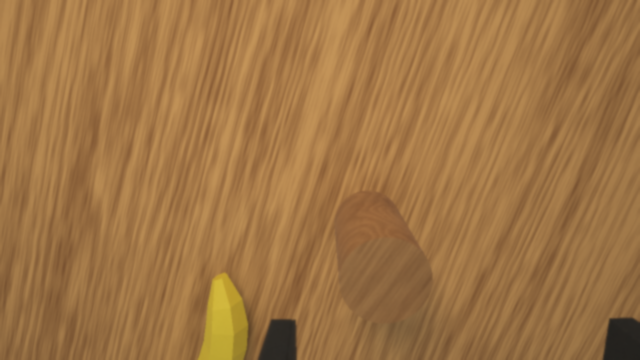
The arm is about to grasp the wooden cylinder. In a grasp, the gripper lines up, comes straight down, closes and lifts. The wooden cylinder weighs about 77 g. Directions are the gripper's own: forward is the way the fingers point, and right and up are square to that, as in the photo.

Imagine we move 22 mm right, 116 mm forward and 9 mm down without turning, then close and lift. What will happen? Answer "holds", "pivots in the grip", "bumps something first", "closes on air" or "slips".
bumps something first

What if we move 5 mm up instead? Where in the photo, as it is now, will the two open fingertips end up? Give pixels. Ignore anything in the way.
(296, 342) and (604, 341)

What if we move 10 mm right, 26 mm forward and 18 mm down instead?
(333, 356) and (574, 356)

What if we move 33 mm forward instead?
(302, 295) and (537, 294)
